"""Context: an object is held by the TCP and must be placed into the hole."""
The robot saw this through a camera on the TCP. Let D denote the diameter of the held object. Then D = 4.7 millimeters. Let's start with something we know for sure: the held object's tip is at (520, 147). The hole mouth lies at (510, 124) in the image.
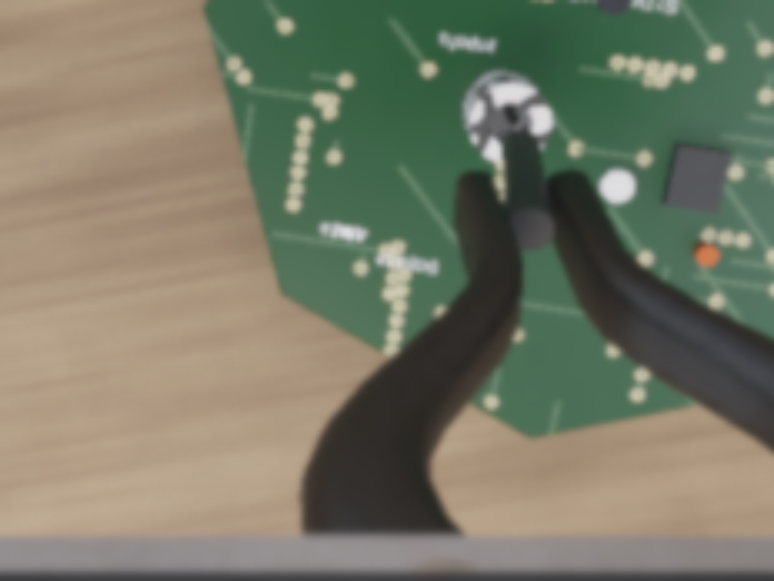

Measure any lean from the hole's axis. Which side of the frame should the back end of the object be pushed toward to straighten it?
Right
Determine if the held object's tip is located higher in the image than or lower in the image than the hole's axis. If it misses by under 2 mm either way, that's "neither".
neither
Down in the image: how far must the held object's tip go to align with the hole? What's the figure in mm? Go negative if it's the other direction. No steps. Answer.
0.9
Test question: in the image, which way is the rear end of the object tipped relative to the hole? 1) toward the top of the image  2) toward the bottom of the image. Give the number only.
2
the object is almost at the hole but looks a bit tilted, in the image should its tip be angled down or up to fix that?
its tip should be angled down.
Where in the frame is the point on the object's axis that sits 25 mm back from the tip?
(529, 221)
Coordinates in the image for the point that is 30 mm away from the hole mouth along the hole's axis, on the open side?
(542, 176)
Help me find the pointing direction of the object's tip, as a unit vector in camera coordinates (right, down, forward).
[0.16, -0.32, 0.93]
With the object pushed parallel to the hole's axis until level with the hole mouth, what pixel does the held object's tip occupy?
(502, 117)
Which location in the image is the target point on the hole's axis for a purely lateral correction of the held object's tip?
(529, 154)
